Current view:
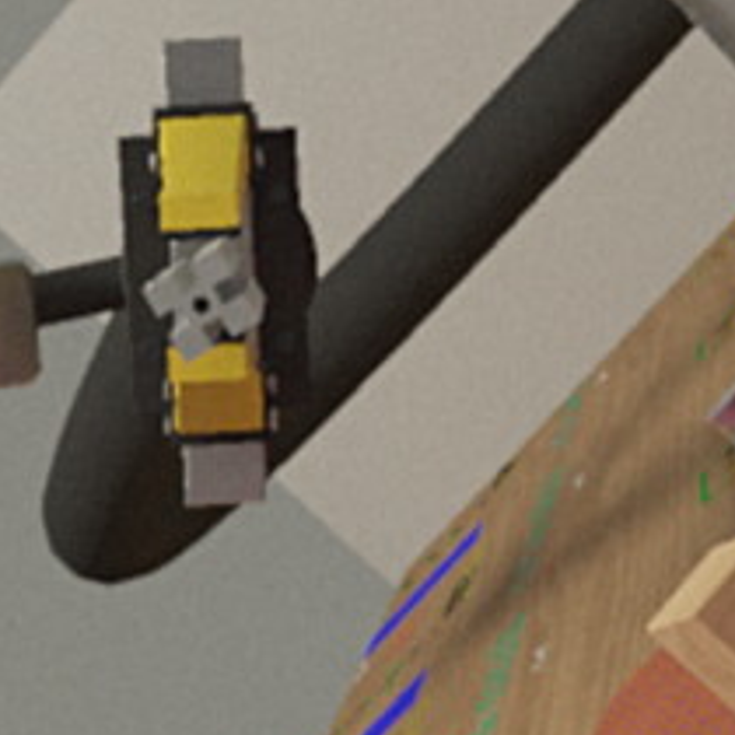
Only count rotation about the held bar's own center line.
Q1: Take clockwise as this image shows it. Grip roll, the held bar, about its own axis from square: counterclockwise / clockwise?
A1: Counterclockwise

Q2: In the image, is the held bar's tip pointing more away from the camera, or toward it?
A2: Toward
